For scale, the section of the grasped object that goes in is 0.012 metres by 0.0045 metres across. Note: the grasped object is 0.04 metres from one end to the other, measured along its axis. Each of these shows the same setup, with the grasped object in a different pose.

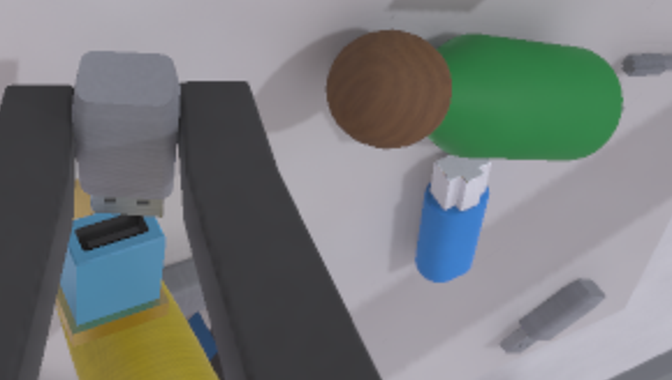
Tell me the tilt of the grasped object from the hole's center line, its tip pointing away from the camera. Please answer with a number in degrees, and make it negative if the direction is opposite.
10.7
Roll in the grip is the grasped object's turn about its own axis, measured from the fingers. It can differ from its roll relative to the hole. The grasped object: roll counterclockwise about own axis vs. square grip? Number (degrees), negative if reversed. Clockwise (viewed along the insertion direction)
-5.0
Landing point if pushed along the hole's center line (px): (126, 233)
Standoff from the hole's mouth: 0.93 cm

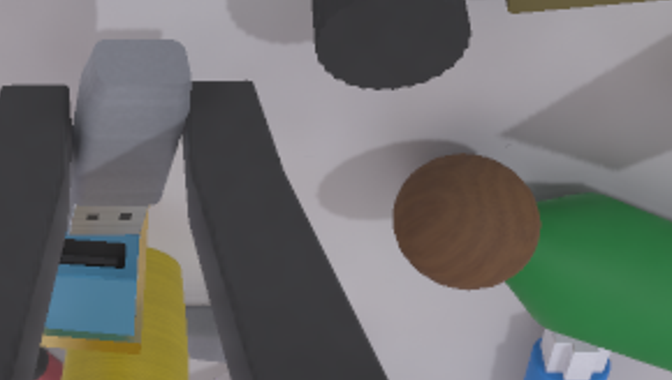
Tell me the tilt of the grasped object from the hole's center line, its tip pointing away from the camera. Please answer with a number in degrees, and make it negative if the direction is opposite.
-1.5
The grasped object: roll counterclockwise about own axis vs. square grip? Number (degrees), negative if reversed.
6.4
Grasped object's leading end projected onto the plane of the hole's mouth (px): (102, 248)
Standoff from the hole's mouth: 0.82 cm

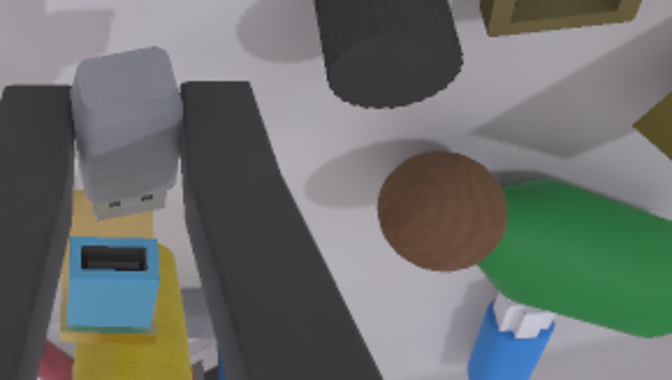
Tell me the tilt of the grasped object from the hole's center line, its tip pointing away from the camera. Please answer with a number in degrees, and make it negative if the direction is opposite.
6.2
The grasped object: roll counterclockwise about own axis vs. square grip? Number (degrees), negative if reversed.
11.2
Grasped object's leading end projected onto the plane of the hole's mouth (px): (119, 264)
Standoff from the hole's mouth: 2.30 cm

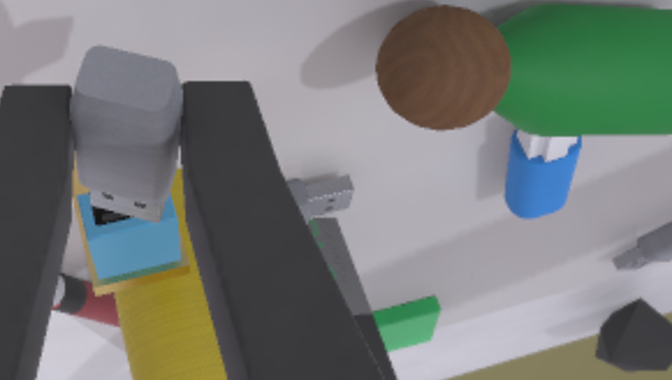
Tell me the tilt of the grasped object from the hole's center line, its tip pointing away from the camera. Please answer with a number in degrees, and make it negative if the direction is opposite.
0.0
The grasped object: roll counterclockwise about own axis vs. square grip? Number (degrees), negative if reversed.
-17.2
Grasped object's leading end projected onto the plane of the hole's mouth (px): (133, 232)
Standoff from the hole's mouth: 1.32 cm

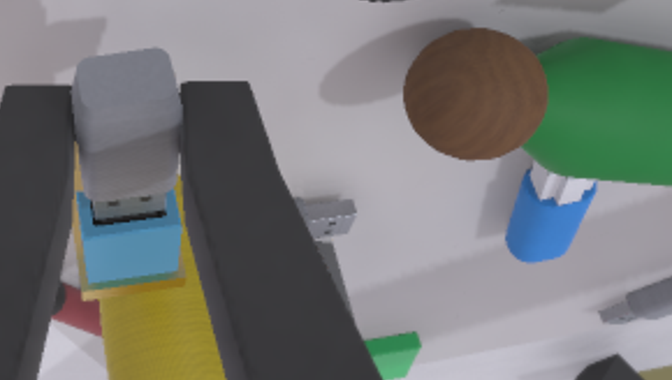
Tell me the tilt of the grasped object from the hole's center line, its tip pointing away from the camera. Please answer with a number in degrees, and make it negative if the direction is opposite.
0.0
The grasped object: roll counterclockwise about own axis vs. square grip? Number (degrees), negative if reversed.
8.3
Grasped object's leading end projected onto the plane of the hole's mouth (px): (128, 208)
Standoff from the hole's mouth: 0.21 cm

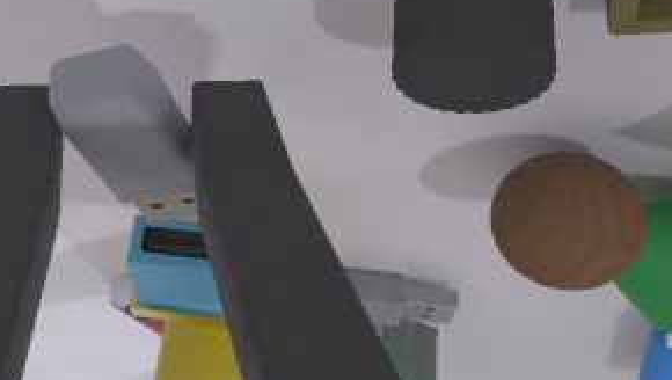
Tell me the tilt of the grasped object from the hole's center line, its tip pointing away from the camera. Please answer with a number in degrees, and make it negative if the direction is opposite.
-3.7
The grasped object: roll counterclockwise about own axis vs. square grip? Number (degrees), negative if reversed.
-0.6
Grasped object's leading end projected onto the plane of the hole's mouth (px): (187, 242)
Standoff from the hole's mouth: 1.54 cm

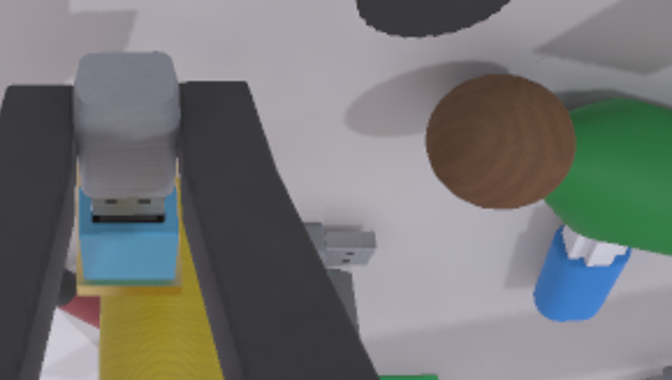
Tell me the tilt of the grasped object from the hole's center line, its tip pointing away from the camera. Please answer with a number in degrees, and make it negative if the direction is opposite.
0.0
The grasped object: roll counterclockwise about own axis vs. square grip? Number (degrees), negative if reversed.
0.0
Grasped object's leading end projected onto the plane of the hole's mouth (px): (128, 210)
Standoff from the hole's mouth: 0.28 cm

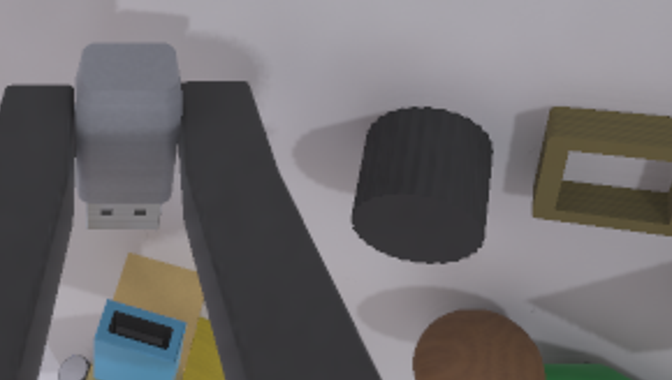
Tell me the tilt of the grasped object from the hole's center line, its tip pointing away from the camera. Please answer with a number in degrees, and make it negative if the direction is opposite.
0.0
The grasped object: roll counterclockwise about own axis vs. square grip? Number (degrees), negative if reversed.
0.1
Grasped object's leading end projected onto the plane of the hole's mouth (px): (117, 326)
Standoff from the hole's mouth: 4.34 cm
